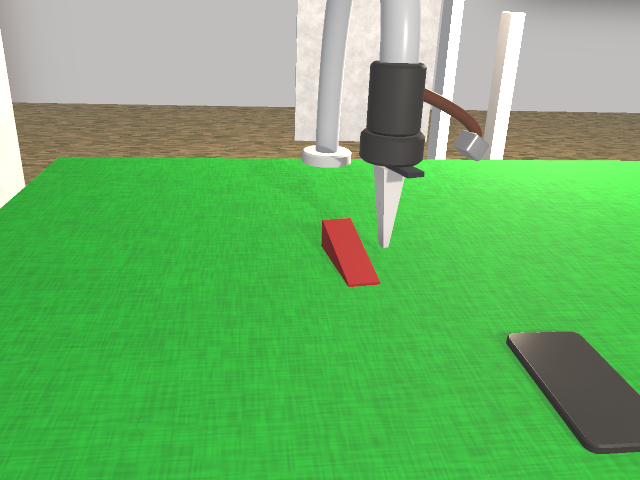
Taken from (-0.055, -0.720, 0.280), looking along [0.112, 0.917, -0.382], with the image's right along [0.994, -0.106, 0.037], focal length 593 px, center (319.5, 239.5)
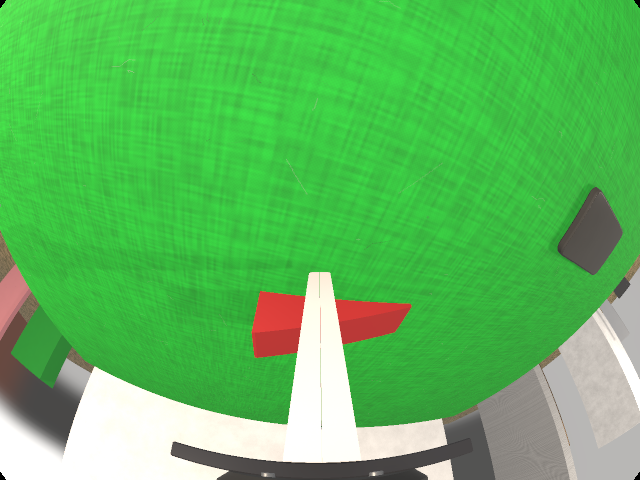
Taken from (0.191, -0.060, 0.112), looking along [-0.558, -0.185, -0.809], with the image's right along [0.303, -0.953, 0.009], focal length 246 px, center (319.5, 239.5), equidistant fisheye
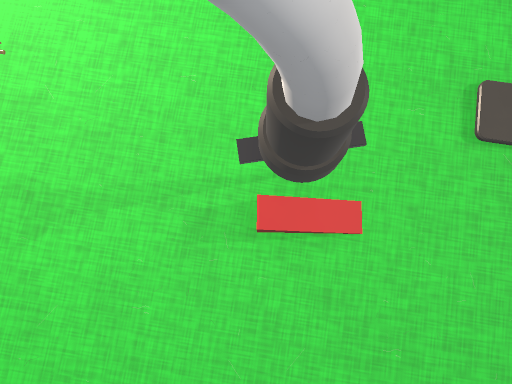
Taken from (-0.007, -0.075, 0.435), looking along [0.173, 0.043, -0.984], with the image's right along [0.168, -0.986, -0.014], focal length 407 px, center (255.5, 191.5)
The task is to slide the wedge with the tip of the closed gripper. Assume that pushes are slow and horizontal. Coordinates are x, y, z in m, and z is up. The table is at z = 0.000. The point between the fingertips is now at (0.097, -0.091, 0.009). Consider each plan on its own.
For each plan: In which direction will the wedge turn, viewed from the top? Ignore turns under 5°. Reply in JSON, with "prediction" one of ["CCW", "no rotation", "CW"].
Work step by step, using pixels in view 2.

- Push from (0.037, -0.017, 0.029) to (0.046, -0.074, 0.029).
Center of mass: (314, 325)
Path: (191, 327) to (272, 341)
Looking along the push, its line passes 0.001 m left of the center of mass.
That leaves almost no lever to turn it.
Answer: {"prediction": "no rotation"}

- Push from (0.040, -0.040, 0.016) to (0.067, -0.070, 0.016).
Center of mass: (314, 325)
Path: (226, 319) to (273, 306)
Looking along the push, its line passes 0.034 m left of the center of mass.
Pushing on the left turns it clockwise.
Answer: {"prediction": "CW"}

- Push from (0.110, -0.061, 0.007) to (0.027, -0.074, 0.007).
Center of mass: (314, 325)
Path: (274, 242) to (271, 328)
Looking along the push, its line passes 0.031 m right of the center of mass.
Pushing on the right turns it counterclockwise.
Answer: {"prediction": "CCW"}

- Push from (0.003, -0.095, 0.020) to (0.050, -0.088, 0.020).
Center of mass: (314, 325)
Path: (290, 360) to (294, 330)
Looking along the push, its line passes 0.014 m left of the center of mass.
Pushing on the left turns it clockwise.
Answer: {"prediction": "CW"}

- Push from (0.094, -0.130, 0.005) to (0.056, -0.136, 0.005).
Center of mass: (314, 325)
Path: (376, 285) to (360, 320)
Looking along the push, its line passes 0.035 m left of the center of mass.
Pushing on the left turns it clockwise.
Answer: {"prediction": "CW"}

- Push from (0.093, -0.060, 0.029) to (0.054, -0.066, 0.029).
Center of mass: (314, 325)
Path: (261, 292) to (262, 333)
Looking along the push, its line passes 0.034 m right of the center of mass.
Pushing on the right turns it counterclockwise.
Answer: {"prediction": "CCW"}
